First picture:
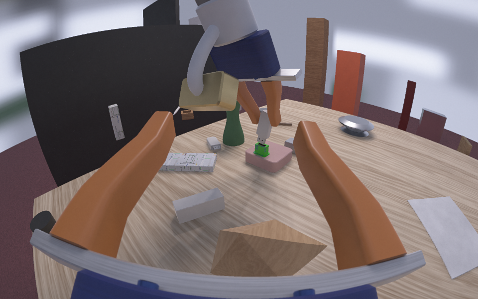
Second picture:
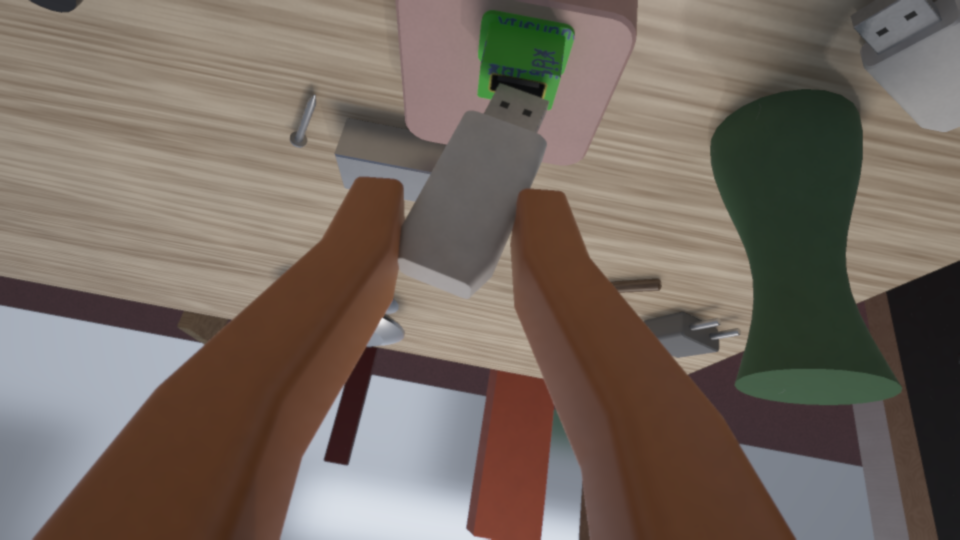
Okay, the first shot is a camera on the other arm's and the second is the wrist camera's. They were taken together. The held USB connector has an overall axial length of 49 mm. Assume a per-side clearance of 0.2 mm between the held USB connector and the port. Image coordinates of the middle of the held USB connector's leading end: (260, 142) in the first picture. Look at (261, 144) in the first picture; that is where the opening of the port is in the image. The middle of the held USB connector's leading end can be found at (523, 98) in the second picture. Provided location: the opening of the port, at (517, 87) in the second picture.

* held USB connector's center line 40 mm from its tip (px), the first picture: (266, 118)
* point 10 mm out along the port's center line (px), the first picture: (262, 138)
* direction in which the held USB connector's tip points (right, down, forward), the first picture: [-0.16, 0.79, 0.59]
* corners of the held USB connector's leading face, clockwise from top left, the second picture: (499, 82), (549, 100), (545, 114), (497, 97)
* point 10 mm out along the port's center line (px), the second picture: (511, 120)
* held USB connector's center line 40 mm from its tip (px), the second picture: (453, 239)
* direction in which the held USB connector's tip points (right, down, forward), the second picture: [0.37, -0.83, 0.42]
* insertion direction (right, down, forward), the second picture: [0.16, -0.89, 0.42]
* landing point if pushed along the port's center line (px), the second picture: (524, 88)
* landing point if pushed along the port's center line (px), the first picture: (260, 144)
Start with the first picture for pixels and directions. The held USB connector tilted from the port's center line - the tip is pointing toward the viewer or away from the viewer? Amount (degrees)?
away, 8°
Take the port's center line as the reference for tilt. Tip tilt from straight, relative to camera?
8° away from the camera.
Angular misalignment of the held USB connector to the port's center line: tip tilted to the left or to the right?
left
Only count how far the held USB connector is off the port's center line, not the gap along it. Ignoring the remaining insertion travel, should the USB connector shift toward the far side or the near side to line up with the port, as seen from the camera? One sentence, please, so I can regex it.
It should shift toward the near side.
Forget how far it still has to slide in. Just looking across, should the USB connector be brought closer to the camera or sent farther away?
closer
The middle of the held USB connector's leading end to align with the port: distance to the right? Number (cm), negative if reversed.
0.1
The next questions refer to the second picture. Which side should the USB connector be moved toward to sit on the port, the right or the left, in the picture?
left
